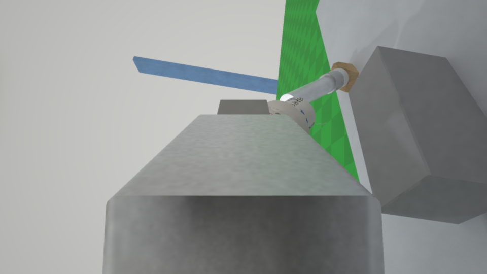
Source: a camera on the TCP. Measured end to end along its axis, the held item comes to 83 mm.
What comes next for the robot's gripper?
Tilt the held item's back end 5° toward the top of the picture and 3° away from the viewer, pivoting on its leading end. Move the held item 9 mm toward the top of the picture and 11 mm away from the viewer. Then guide it straight on.
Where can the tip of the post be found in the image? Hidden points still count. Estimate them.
[288, 104]
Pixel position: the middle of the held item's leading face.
[298, 114]
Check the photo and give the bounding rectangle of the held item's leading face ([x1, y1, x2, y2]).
[281, 96, 315, 131]
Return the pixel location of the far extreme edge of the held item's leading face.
[284, 121]
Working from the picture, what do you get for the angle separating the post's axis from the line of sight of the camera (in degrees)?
37°
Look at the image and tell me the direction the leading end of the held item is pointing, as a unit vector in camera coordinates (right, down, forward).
[0.58, -0.43, 0.69]
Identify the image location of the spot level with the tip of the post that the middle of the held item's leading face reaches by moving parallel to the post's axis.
[306, 109]
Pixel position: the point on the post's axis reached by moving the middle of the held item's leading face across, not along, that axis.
[279, 108]
